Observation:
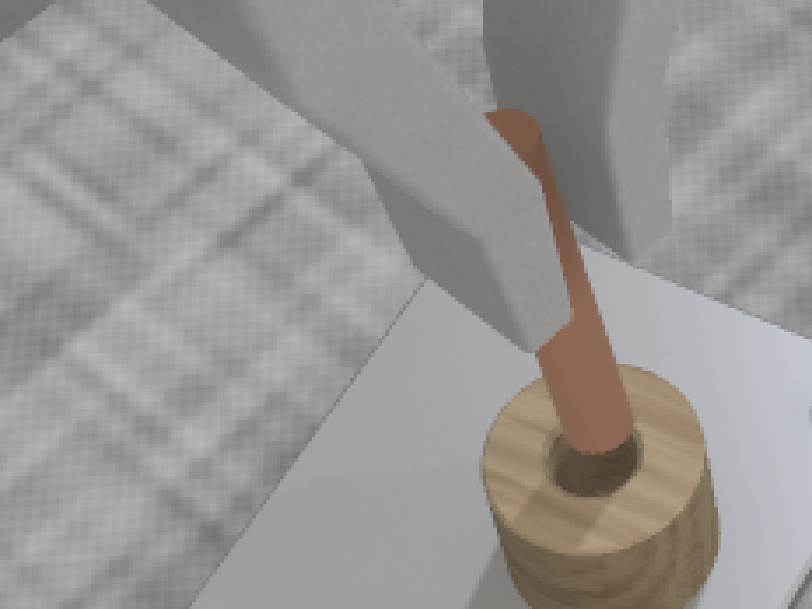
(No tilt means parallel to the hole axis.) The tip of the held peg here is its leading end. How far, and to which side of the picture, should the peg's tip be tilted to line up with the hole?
3.6° to the left

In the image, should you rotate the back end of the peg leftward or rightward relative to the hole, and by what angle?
Rightward, 3.6°

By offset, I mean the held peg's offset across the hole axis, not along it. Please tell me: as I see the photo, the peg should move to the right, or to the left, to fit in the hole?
To the left

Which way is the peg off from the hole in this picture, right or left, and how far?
Right, 1.2 mm

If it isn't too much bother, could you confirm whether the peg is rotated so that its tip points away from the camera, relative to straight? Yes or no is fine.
No

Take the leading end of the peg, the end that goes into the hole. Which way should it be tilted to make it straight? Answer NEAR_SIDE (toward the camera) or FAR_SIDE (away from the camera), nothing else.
FAR_SIDE

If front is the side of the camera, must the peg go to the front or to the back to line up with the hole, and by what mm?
To the front, 0.8 mm.

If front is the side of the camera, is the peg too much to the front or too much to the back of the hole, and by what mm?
Too much to the back, 0.8 mm.
